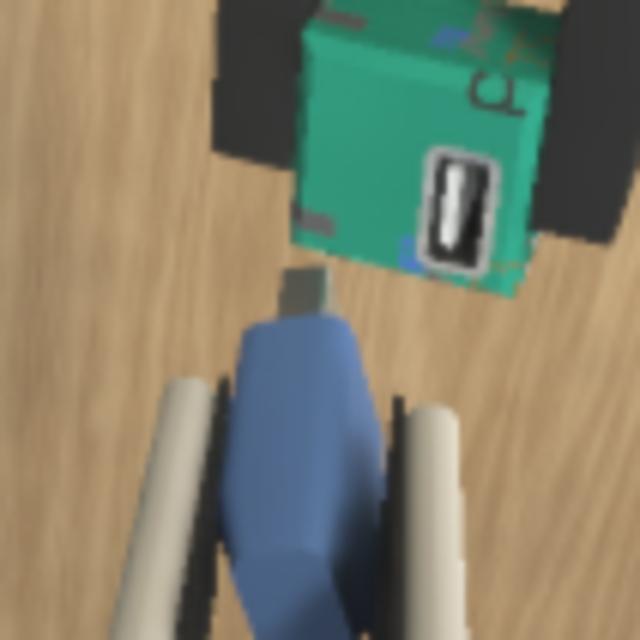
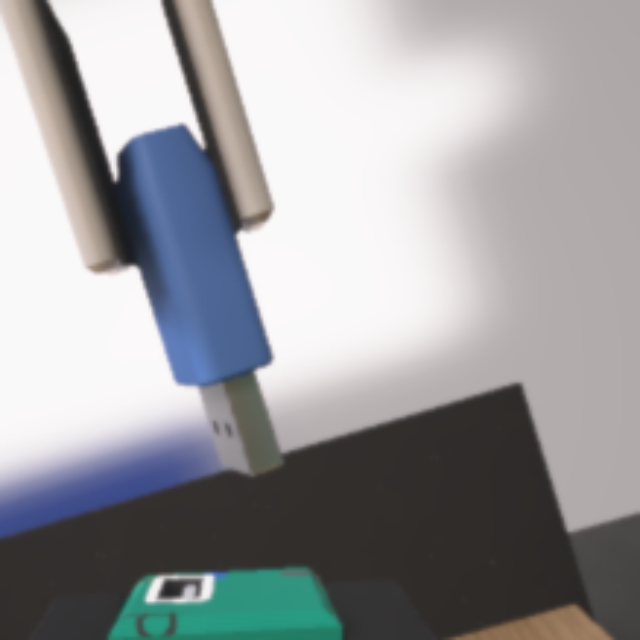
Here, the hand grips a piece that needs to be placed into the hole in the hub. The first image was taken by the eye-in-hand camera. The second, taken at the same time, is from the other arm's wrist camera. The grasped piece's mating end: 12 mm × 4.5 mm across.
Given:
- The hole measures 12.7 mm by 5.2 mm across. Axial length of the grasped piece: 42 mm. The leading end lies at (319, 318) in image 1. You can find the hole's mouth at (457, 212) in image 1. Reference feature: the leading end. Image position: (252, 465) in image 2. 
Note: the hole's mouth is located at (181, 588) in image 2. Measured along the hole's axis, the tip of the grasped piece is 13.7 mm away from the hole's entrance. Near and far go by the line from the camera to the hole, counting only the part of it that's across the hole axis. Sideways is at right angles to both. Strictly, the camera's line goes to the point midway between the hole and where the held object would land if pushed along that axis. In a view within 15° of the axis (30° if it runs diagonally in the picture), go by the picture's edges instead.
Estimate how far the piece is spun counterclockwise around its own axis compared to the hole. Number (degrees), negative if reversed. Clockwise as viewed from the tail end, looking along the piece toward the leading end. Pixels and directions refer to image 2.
+18
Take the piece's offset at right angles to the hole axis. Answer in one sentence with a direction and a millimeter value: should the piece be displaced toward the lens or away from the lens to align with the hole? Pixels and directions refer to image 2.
It should be displaced 6 mm toward the lens.
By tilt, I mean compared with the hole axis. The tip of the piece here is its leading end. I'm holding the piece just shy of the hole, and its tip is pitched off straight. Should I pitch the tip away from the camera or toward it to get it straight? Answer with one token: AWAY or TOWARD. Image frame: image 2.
TOWARD
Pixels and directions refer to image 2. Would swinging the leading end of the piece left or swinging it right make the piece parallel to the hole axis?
Left
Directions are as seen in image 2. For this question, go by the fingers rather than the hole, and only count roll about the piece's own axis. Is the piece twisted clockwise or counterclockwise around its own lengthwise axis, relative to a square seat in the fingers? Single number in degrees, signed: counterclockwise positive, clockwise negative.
+18
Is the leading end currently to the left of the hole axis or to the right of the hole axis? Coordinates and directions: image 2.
Right
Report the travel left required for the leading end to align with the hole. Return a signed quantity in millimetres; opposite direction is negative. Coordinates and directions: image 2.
+9
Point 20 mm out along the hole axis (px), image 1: (402, 334)
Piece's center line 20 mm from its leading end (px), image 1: (308, 441)
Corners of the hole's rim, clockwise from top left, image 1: (437, 153), (490, 165), (477, 269), (426, 257)
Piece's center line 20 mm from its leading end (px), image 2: (204, 313)
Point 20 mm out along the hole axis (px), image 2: (172, 420)
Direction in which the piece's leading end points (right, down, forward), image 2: [0.30, 0.95, 0.11]
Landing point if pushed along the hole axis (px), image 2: (257, 574)
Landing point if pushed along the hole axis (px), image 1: (361, 239)
